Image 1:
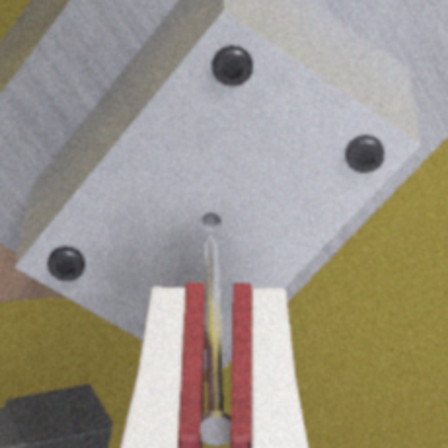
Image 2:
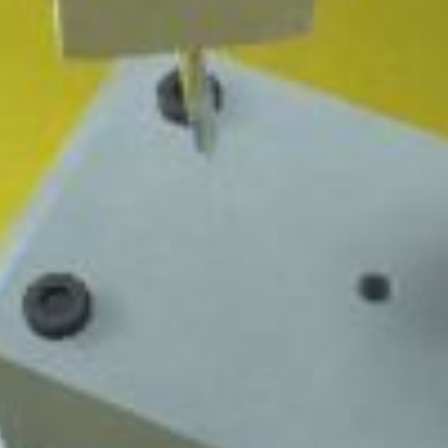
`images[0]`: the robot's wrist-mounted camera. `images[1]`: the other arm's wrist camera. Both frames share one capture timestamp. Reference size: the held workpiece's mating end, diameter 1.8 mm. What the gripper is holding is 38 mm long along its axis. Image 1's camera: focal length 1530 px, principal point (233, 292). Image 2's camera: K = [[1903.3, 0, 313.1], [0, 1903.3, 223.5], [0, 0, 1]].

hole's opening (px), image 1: (210, 221)
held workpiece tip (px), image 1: (210, 236)
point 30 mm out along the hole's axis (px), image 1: (205, 355)
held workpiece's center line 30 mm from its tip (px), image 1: (215, 386)
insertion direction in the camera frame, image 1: [0.01, -0.60, 0.80]
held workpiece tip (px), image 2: (209, 160)
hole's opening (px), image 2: (376, 286)
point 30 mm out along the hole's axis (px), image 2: (377, 60)
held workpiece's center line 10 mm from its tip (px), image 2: (194, 72)
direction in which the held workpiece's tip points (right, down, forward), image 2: [0.05, 0.56, 0.83]
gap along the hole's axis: 20.9 mm
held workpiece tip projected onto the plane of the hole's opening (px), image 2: (228, 308)
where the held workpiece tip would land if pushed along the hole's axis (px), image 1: (213, 149)
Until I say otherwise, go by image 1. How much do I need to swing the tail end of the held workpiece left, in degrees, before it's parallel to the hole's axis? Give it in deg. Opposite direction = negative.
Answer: 2
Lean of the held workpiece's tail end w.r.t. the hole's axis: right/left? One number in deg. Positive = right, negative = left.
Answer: 2
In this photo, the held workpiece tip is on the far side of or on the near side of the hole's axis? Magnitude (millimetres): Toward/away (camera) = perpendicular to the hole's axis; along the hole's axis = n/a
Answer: near side, 12.0 mm
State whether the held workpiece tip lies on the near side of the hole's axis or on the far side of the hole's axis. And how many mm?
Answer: near side, 12.0 mm
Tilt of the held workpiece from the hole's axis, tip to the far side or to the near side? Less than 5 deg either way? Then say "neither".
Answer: neither
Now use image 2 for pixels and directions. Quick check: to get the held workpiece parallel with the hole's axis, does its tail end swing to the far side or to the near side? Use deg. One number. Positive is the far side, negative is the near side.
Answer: -2
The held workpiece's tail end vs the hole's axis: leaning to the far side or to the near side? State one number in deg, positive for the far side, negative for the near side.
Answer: 2
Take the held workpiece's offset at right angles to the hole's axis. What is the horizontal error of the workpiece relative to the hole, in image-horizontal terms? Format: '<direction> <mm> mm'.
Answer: left 11.9 mm
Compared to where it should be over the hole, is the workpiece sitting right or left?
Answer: left
